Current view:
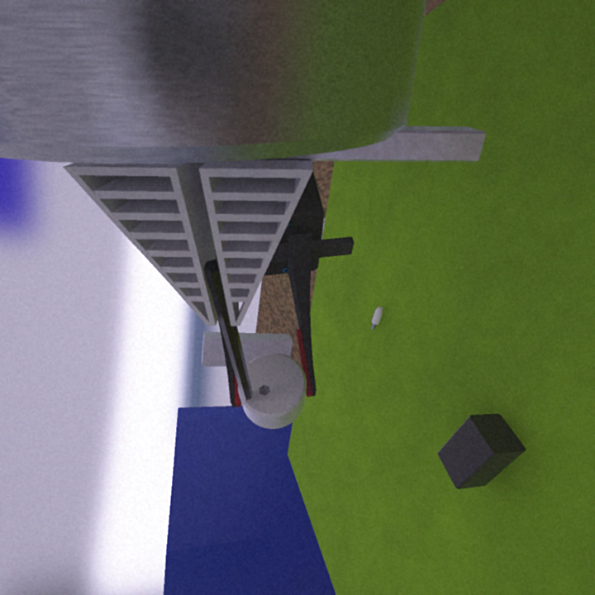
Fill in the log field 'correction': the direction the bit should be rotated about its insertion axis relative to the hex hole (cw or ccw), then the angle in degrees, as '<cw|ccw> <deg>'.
ccw 15
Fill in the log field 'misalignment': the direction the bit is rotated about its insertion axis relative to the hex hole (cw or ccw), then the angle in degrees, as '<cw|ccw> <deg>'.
cw 15
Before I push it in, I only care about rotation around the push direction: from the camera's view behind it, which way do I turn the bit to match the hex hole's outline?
Counterclockwise
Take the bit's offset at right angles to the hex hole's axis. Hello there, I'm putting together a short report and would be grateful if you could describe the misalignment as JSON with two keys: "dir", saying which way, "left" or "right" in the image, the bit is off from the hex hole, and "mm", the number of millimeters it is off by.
{"dir": "left", "mm": 8}
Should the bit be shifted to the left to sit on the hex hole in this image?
No
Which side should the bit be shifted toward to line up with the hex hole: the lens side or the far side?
the far side
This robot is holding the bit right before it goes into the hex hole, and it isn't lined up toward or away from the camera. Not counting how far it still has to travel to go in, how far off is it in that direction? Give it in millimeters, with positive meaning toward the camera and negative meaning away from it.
+1 mm
